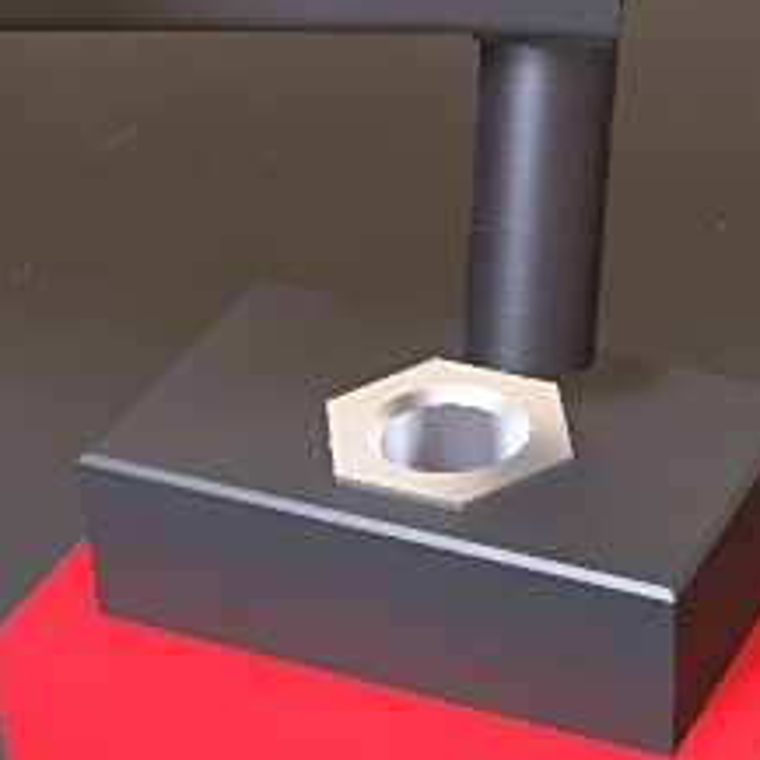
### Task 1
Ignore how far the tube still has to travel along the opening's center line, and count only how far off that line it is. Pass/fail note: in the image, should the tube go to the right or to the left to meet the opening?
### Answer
To the left

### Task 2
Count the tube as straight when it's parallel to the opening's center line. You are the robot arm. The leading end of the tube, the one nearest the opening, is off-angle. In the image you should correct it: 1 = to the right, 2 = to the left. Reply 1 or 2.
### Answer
1

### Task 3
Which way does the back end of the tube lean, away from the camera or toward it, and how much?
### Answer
Away from the camera, 19 degrees.

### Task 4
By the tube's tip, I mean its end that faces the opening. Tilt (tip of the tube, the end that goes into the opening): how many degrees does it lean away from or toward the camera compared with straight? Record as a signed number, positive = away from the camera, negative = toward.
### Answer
-19°

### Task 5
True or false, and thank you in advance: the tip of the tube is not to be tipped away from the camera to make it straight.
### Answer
False

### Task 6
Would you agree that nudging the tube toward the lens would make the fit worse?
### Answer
No

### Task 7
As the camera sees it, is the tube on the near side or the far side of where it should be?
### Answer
the far side

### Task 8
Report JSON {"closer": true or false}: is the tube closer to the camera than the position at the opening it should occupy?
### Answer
{"closer": false}
